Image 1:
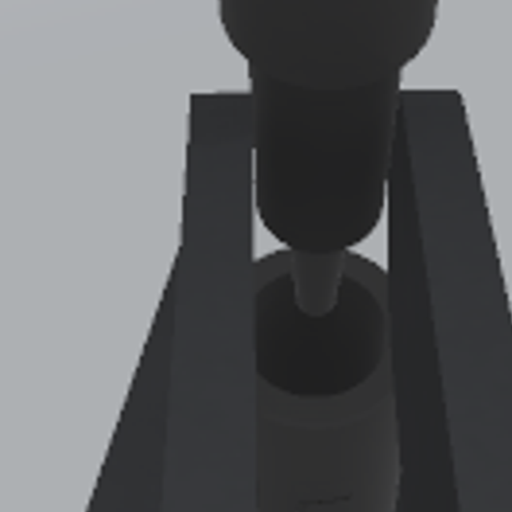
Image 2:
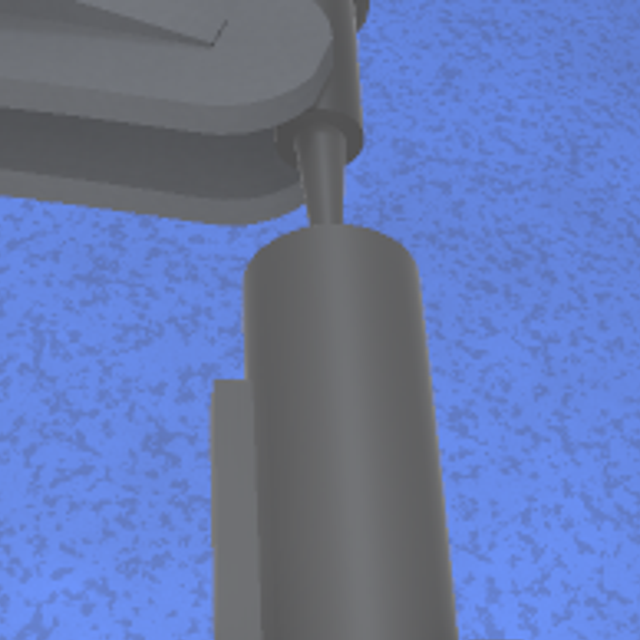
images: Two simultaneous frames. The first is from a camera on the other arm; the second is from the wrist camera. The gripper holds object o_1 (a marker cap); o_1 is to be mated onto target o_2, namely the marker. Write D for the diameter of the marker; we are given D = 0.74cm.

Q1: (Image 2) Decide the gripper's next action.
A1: It's lined up and straight, so guide it straight on.
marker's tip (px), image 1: [315, 299]
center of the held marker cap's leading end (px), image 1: [314, 332]
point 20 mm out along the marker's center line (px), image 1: [309, 451]
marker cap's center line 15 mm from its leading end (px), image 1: [309, 443]
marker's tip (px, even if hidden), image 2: [327, 241]
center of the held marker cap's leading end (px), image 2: [330, 281]
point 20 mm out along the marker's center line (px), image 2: [344, 469]
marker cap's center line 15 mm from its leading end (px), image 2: [343, 455]
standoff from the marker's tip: 3.8 mm
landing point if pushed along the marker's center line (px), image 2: [327, 241]
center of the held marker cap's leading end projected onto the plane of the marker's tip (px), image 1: [315, 299]

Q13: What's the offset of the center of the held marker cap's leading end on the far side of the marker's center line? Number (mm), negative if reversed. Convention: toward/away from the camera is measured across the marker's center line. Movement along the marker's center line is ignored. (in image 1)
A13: 0.0
